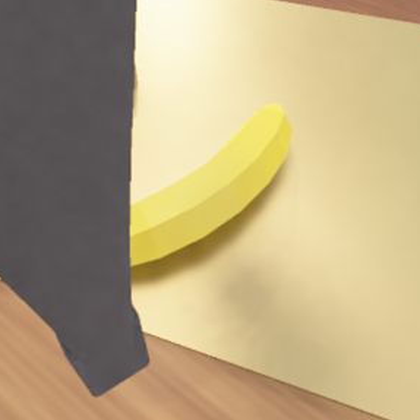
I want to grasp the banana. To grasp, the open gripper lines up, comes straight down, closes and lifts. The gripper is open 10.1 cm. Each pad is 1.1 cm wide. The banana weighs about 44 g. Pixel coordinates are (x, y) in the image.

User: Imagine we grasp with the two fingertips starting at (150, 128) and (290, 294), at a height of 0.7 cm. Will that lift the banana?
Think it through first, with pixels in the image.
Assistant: Way in: clear.
The fingers overlap it by 1.6 cm from their tips.
Width at the pads: 2.8 cm
Once gripped, the pads press on it about 10° from head-on.
Weight: about 44 g
Center of mass: (207, 187), 0.5 cm horizontally from the middle of where it's gripped
The pads can hold that.
Answer: Yes.
